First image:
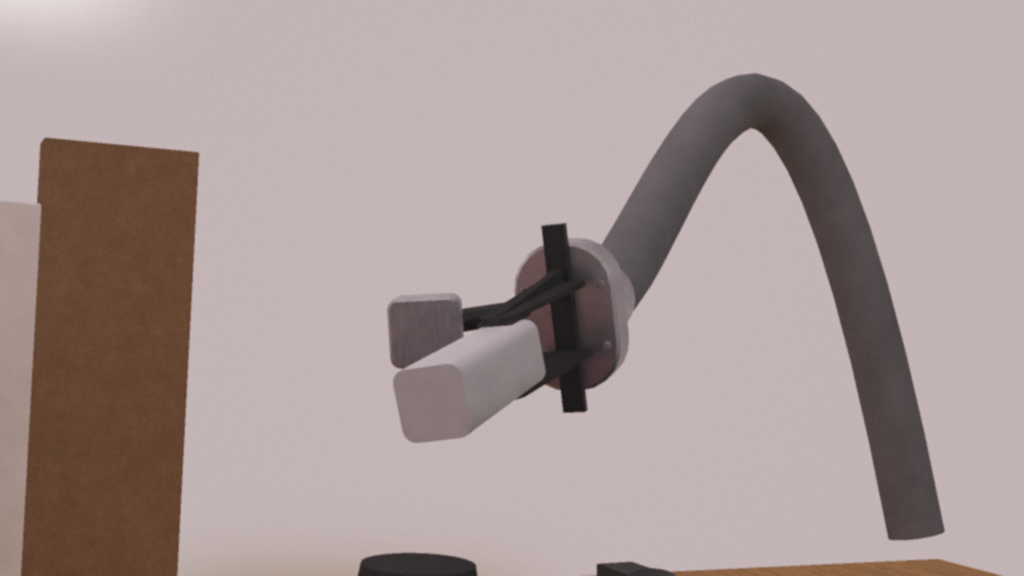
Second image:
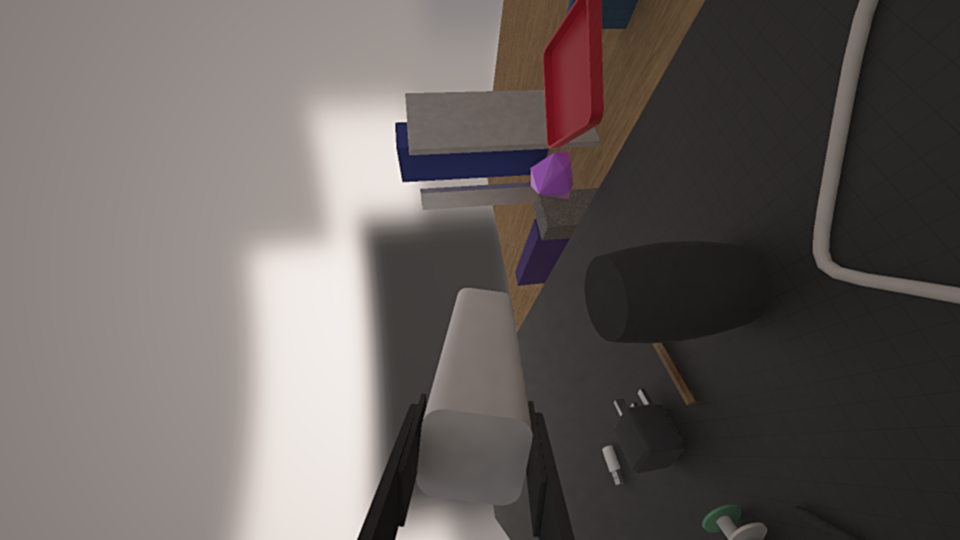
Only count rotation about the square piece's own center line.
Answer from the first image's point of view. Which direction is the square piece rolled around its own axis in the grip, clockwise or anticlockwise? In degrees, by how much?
4° anticlockwise
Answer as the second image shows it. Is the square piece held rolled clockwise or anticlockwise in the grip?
Clockwise
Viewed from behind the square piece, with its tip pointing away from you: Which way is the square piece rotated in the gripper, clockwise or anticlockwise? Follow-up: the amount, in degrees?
4° clockwise
